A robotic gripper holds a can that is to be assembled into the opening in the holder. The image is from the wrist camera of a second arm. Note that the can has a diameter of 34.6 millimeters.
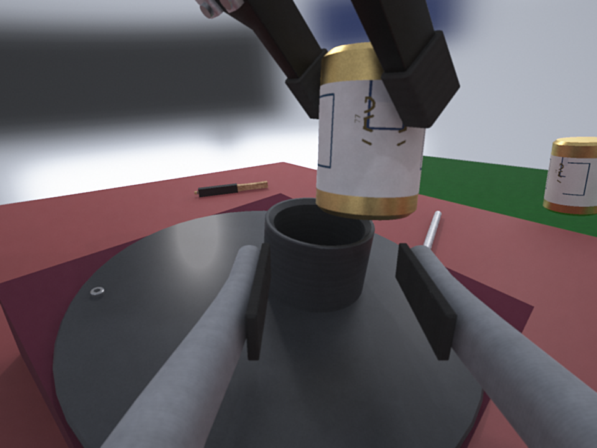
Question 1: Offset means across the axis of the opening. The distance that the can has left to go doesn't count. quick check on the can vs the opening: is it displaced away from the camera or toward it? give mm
toward the camera, 7 mm
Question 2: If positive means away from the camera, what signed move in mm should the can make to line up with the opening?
+7 mm
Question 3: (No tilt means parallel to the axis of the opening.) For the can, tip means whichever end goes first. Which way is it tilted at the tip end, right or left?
right
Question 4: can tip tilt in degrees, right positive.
5
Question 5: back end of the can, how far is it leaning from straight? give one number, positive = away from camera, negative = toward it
+12°
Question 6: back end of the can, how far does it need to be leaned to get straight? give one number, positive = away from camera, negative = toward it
-12°
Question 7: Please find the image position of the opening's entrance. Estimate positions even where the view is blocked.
[320, 219]
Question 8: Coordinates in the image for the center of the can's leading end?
[364, 209]
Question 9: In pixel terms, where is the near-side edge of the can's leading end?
[365, 219]
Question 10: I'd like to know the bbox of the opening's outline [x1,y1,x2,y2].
[274, 200, 366, 242]
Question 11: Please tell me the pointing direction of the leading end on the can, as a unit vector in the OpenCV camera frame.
[-0.03, 0.97, 0.25]
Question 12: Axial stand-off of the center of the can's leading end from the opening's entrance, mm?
10 mm
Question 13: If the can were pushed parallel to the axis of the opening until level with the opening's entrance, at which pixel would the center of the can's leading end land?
[360, 233]
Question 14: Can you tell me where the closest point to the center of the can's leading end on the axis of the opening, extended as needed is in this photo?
[322, 196]
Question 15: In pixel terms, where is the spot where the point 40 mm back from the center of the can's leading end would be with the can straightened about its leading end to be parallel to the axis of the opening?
[387, 89]
